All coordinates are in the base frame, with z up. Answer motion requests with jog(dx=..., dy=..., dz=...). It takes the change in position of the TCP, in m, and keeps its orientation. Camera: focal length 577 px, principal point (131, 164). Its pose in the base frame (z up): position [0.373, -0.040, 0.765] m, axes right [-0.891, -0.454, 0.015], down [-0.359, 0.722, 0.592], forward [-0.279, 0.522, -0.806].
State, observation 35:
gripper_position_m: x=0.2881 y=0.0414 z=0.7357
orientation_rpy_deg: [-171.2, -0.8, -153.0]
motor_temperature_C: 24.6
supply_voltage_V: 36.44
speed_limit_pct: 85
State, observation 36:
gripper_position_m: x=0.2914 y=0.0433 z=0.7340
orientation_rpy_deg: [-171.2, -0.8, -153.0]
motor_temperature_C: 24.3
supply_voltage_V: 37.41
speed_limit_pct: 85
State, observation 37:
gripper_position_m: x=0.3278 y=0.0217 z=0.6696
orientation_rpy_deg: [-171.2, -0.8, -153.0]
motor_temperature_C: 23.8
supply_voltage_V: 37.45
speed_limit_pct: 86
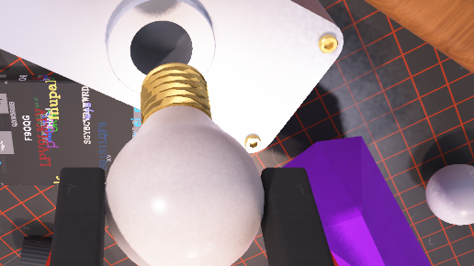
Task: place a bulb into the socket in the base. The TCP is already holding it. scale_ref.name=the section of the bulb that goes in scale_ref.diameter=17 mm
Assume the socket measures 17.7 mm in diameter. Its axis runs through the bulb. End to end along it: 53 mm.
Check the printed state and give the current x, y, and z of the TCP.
x=0.3278 y=0.0217 z=0.6696
